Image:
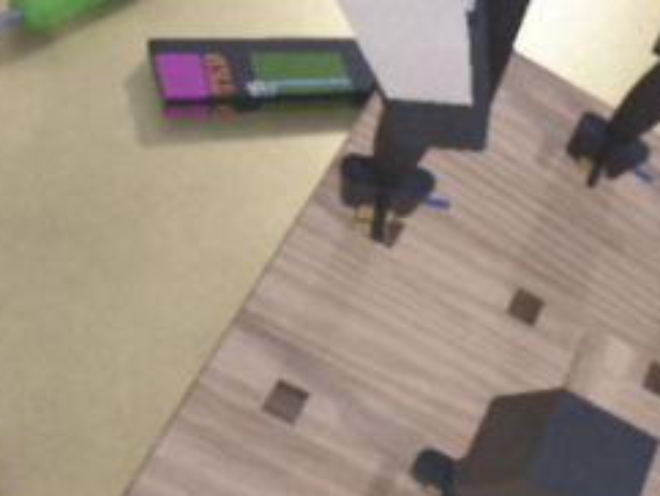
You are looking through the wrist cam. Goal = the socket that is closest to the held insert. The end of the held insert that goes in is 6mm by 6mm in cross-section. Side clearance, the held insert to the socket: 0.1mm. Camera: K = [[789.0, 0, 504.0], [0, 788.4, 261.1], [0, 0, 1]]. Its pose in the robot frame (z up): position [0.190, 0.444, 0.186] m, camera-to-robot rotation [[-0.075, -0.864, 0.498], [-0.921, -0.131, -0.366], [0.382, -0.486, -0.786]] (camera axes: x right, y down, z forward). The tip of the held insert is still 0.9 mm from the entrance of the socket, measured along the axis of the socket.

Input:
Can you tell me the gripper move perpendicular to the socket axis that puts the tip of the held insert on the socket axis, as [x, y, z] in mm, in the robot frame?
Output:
[-0.8, -3.1, 0.1]
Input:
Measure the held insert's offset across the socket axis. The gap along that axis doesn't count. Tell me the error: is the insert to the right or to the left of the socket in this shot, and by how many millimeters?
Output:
To the left, 3 millimeters
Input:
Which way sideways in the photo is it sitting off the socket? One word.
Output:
left
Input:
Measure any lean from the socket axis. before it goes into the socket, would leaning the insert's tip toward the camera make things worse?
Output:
yes
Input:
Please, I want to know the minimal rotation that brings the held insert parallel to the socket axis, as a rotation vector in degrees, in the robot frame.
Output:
[-1, -3, 0]
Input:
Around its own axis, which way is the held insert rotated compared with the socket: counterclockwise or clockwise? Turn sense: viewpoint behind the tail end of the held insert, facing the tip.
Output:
Counterclockwise
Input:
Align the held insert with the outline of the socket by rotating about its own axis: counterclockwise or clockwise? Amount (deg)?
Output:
Clockwise, 19.3 degrees
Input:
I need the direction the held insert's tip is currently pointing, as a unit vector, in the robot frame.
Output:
[0.18, -0.09, -0.98]
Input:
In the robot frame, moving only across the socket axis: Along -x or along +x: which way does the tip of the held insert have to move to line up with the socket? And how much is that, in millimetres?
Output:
-x, 1 mm
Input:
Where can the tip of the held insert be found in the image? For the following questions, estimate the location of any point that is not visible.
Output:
x=369, y=221
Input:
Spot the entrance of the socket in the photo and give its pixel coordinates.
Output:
x=384, y=228
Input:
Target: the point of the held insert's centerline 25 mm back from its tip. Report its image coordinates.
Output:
x=392, y=164
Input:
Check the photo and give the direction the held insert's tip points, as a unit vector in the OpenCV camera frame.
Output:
[-0.31, 0.33, 0.89]
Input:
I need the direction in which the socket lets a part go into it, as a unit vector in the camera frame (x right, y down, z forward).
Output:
[-0.29, 0.29, 0.91]
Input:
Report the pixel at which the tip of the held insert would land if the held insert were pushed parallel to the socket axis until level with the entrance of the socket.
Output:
x=368, y=223
